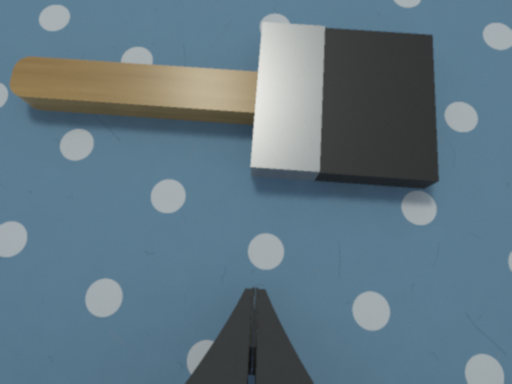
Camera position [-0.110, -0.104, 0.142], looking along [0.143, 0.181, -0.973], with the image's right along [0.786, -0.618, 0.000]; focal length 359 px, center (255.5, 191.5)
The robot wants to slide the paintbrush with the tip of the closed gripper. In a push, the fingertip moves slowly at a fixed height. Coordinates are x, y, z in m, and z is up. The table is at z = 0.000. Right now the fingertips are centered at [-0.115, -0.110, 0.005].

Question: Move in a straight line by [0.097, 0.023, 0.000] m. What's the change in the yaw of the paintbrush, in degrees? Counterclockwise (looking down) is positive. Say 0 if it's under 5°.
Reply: 23
